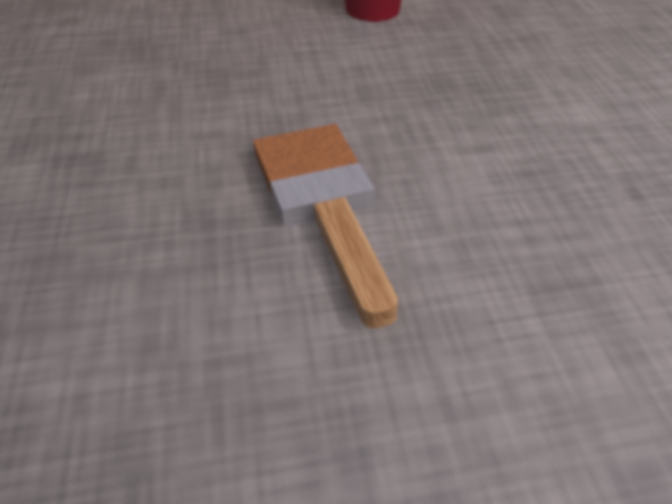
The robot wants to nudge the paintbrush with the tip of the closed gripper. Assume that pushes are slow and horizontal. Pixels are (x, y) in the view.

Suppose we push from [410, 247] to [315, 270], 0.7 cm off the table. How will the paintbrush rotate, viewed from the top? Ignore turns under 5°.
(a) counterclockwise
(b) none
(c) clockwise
c
